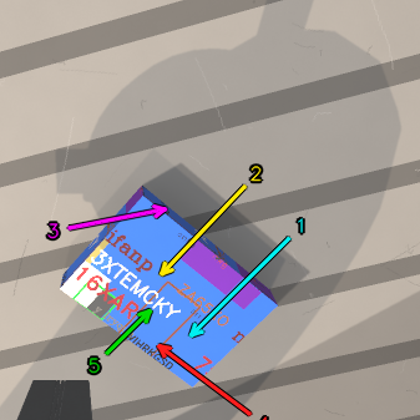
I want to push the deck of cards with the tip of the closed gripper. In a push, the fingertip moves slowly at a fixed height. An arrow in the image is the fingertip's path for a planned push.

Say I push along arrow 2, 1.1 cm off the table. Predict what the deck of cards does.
It slides, and turns counterclockwise by about 25° (seen from above).
